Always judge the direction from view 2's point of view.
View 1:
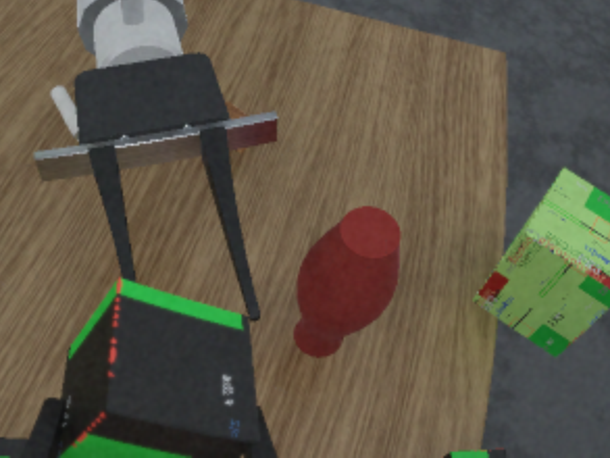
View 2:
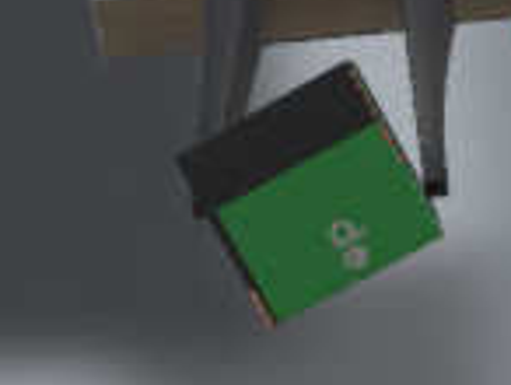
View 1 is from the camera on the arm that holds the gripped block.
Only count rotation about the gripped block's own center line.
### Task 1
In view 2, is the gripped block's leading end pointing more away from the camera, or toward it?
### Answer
Toward

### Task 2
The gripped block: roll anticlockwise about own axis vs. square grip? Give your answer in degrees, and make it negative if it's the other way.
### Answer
24
